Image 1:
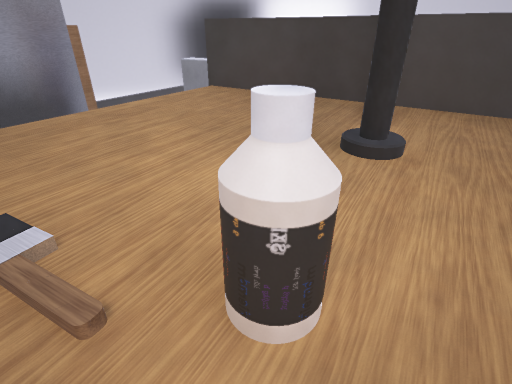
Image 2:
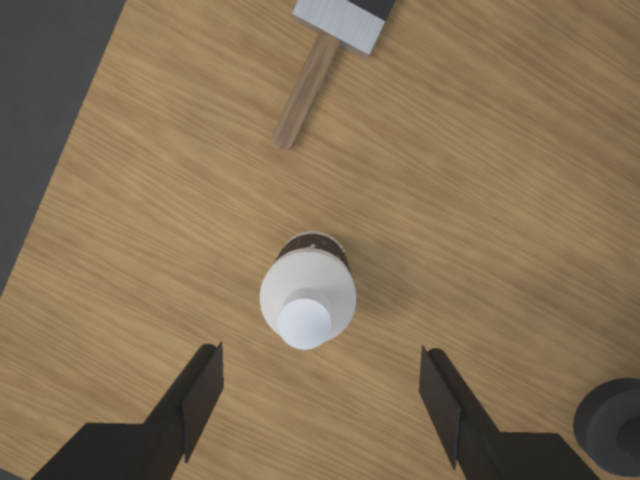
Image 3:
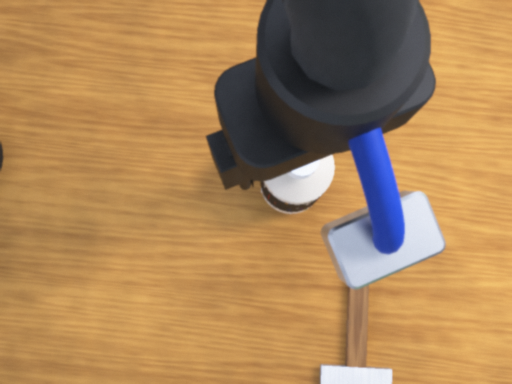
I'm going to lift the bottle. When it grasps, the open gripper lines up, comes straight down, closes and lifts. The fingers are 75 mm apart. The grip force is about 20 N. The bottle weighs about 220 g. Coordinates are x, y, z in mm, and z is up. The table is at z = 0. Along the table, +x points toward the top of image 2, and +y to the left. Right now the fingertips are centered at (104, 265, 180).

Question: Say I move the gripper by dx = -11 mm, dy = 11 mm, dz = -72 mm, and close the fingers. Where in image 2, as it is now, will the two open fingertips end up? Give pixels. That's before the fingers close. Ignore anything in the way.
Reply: (241, 319) and (367, 321)

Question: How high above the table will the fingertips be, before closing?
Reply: 108 mm

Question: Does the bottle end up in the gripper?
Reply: Yes.

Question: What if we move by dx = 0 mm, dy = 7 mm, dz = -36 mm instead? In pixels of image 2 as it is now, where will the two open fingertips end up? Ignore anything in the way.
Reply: (228, 326) and (384, 329)

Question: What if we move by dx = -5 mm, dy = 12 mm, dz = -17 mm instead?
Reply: (206, 354) and (379, 357)

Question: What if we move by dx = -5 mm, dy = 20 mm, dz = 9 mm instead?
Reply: (163, 390) and (370, 395)

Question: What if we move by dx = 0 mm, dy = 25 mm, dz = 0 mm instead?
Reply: (157, 364) and (353, 368)

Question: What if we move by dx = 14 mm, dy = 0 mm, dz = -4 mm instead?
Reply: (225, 326) and (418, 330)

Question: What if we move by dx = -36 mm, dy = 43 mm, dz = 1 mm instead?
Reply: (119, 450) and (307, 454)

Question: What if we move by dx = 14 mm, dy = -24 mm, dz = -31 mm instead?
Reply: (292, 302) and (455, 305)
